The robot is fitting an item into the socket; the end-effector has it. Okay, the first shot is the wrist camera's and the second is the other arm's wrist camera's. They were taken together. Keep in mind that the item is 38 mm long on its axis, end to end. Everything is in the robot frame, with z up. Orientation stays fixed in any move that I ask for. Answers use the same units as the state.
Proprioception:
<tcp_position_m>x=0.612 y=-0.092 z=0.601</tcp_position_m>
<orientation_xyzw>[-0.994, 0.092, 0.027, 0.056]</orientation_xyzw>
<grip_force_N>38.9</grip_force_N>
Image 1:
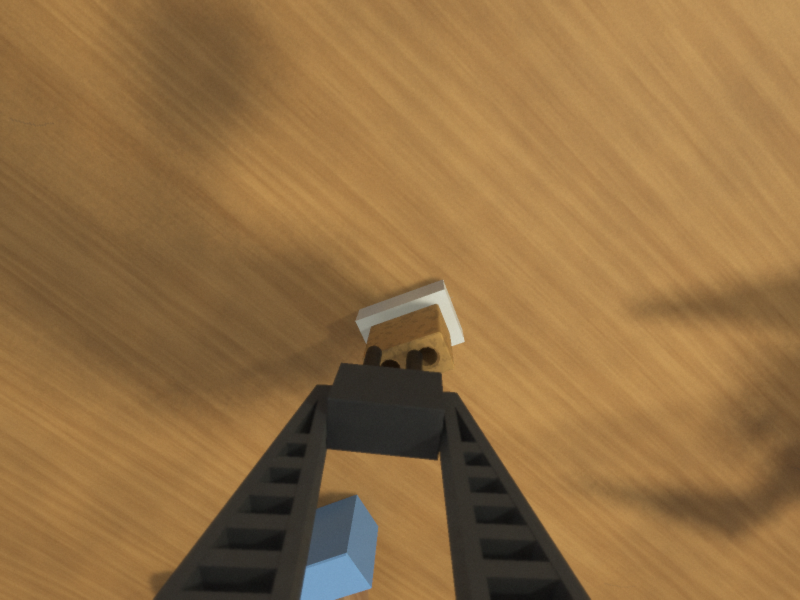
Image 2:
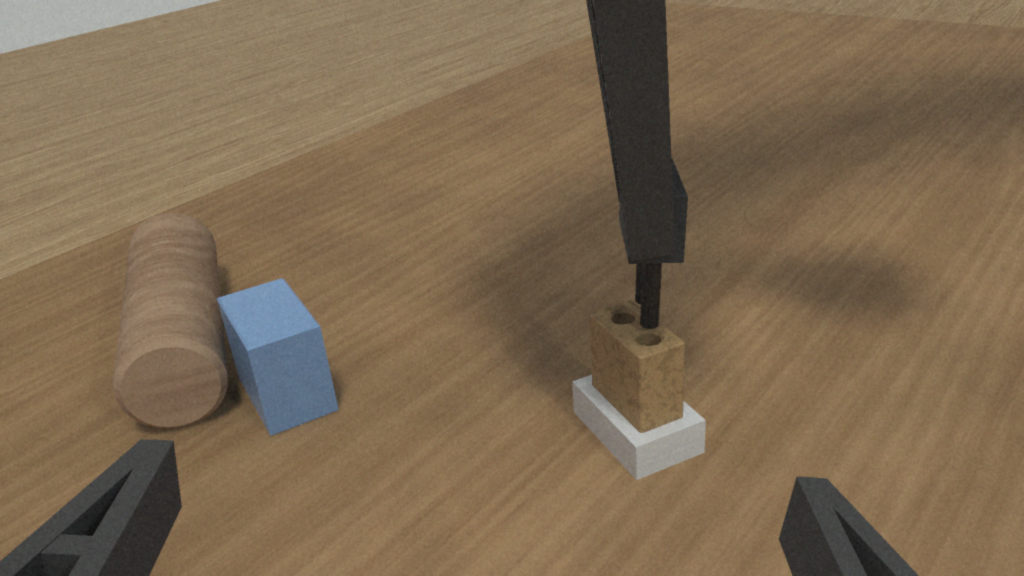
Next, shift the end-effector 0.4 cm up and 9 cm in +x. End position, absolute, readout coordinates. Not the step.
x=0.702 y=-0.092 z=0.605
